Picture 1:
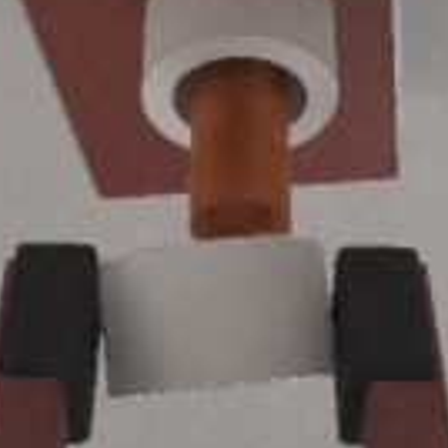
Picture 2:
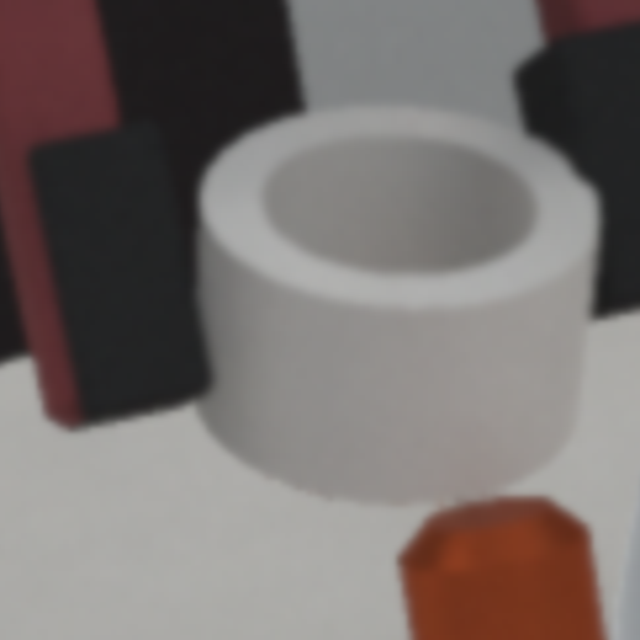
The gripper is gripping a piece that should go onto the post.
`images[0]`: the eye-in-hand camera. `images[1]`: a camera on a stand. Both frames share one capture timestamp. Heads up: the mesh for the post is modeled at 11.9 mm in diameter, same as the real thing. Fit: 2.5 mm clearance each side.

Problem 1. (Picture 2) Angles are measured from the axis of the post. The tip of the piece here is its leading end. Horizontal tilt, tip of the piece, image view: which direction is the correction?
Right
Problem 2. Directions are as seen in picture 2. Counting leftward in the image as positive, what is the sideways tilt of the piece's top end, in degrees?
-11.6°
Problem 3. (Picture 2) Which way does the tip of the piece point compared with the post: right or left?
Left
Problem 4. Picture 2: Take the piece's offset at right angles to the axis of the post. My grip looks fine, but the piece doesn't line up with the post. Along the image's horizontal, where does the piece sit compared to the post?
To the left of it.
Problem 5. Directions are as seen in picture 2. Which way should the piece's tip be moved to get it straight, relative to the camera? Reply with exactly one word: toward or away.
toward
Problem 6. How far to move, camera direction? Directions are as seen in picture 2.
7.4 mm toward the camera.
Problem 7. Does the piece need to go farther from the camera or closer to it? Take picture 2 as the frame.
Closer to the camera, by 7.4 mm.
